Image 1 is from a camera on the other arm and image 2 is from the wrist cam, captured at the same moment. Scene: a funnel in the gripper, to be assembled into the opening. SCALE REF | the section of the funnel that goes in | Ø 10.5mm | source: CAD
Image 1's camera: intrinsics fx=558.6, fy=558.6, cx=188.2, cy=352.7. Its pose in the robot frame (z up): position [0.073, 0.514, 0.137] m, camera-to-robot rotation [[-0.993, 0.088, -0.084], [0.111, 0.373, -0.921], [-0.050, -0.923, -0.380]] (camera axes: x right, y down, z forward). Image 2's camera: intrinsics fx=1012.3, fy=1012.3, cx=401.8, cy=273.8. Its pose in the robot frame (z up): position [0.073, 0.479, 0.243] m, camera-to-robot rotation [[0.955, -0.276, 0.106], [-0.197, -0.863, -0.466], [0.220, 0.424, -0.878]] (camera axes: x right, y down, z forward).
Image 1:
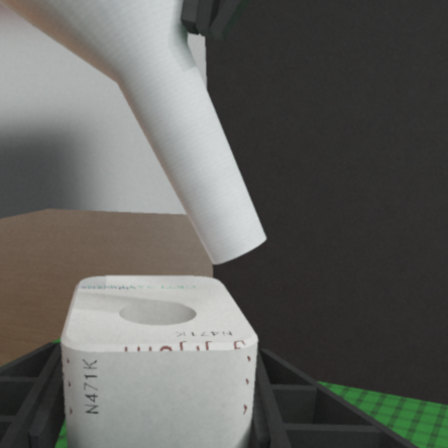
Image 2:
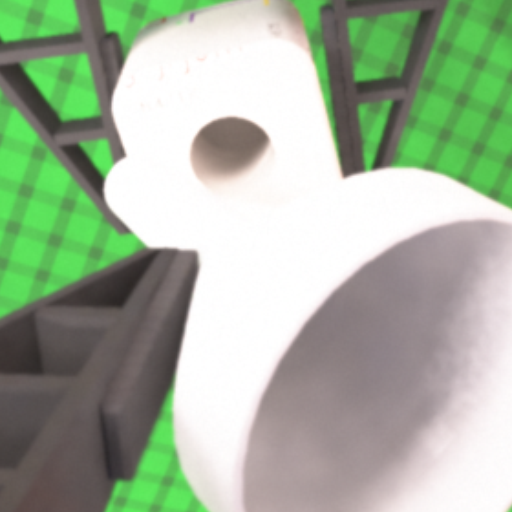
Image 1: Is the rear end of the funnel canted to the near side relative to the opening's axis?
No
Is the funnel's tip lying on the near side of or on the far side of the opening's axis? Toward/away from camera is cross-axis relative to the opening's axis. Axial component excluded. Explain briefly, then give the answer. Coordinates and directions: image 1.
Image 1: leading end at (239, 250), opening at (158, 312)
Image 2: leading end at (137, 187), opening at (232, 157)
Let g be the gap along the axis, d the offset away from image 1's camera, and s the offset to the right in image 1
s ≈ 11.7 mm
In image 1 it looks 9.1 mm out along the axis: 0.95 g + 0.3 d - 0.02 s = 9.1
In image 2 it looks 4.1 mm out along the axis: 0.34 g + 0.93 d + 0.14 s = 4.1
Solving: g = 10.2 mm, d = -1.1 mm
Answer: Near side
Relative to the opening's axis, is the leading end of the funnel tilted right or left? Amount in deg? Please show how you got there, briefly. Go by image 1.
Leading end at (239, 250)
30 mm back along its center line: (141, 42)
If it were straight, that would be at (254, 10)
The difference has a component of 111.2 px left
At about 7.86 px/mm, that's 111.2 / 7.86 = 14.1 mm
Its rear end leans asin(14.1 / 30) = 28° that way, so its leading end points right
Answer: Right, 28°
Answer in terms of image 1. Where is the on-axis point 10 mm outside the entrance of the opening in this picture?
(158, 247)
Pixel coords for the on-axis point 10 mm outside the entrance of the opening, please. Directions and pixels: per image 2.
(232, 184)
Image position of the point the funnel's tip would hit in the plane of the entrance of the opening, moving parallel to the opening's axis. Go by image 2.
(144, 159)
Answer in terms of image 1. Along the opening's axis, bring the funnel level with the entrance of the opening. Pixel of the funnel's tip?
(235, 317)
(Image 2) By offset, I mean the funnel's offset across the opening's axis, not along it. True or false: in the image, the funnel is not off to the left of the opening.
False
